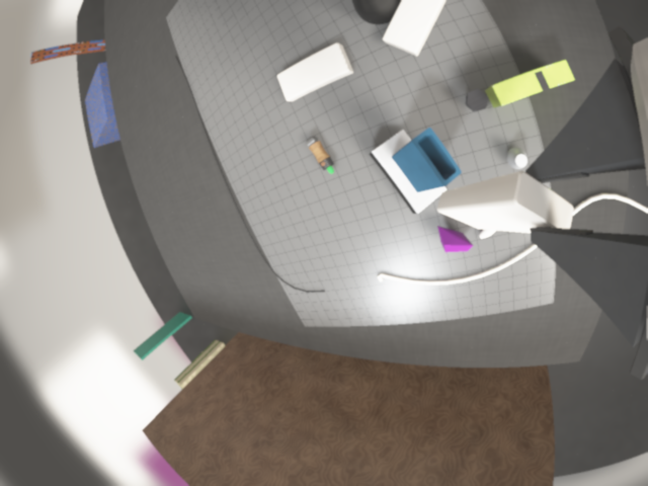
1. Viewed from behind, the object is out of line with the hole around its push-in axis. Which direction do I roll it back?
Clockwise
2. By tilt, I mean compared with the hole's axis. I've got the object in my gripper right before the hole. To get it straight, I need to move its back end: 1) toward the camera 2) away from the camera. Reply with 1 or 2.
2
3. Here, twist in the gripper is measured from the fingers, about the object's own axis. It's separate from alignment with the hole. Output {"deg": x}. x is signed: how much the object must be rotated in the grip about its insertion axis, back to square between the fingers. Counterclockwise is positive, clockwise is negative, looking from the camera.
{"deg": 24}
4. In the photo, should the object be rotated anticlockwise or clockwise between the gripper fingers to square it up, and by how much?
It should be rotated 24° anticlockwise between the fingers.
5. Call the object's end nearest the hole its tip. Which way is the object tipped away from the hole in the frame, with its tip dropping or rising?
dropping
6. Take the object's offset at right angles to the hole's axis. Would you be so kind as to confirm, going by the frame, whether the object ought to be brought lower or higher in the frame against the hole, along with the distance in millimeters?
Higher, 43.1 mm
